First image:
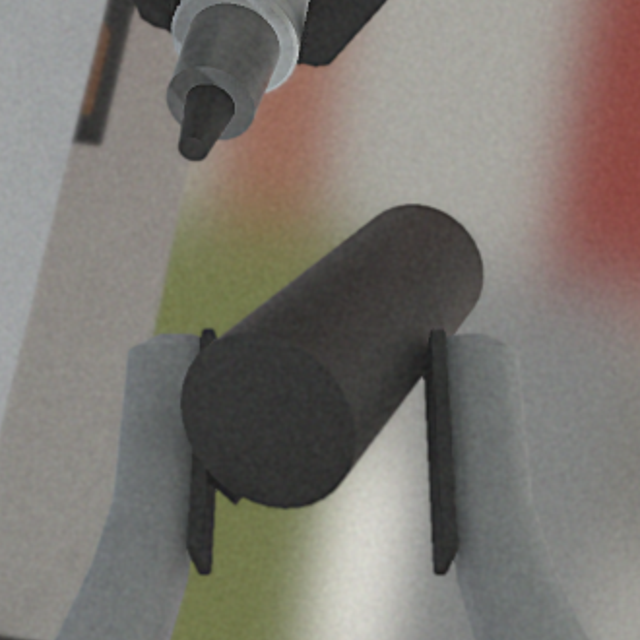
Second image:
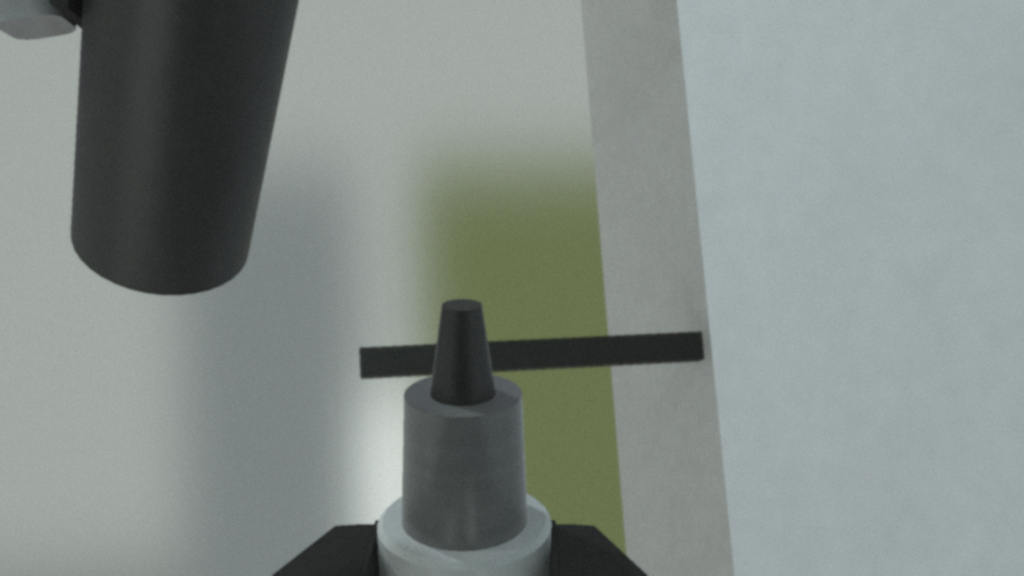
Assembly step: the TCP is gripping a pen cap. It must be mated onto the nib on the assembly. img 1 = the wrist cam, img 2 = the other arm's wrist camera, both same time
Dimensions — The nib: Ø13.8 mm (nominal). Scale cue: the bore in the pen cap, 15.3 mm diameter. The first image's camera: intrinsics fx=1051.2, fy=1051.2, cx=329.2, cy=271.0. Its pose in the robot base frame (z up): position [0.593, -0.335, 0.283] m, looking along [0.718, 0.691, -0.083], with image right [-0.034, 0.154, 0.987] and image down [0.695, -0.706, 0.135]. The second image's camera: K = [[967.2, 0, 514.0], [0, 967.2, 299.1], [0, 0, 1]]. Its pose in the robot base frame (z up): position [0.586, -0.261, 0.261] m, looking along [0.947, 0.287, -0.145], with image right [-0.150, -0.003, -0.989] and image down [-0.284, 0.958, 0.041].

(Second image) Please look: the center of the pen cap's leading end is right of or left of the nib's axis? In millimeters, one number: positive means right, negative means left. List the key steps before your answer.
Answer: Leading end at [162, 241], nib at [461, 304]
Gap along the axis ≈ 5.1 mm
Pushed straight on, it lands at [167, 286]
Its miss has a component of 292.9 px left
Scale that way ≈ 9.72 px/mm
Offset = 292.9 / 9.72 = 30.1 mm
=> -30.1

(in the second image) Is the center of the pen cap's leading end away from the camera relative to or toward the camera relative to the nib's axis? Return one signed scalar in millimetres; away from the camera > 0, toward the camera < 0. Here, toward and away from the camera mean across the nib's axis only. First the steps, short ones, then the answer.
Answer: The second image: leading end at [162, 241], nib at [461, 304]
The first image: leading end at [418, 269], nib at [192, 149]
Let g be the gap along the axis, d the offset away from the second image's camera, and s the offset to the right in the second image
s ≈ -30.1 mm
In the second image it looks 7.2 mm out along the axis: 0.96 g + 0.29 d + 0.05 s = 7.2
In the first image it looks 3.5 mm out along the axis: 0.67 g + 0.68 d + 0.29 s = 3.5
Solving: g = 5.2 mm, d = 12.9 mm
=> 12.9

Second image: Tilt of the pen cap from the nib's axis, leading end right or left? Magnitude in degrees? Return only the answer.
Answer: left, 13 deg

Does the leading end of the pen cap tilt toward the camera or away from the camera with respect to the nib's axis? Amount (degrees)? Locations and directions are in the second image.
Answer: away, 26 deg
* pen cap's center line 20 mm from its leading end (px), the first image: [365, 322]
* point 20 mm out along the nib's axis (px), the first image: [150, 257]
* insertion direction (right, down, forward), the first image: [0.16, -0.71, 0.69]
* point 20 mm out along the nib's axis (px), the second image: [459, 105]
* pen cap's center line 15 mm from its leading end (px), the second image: [177, 122]
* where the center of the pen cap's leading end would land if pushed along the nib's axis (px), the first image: [421, 242]

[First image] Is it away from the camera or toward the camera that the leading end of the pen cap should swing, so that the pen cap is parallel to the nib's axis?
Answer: toward

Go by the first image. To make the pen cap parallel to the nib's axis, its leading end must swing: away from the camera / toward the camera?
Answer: toward
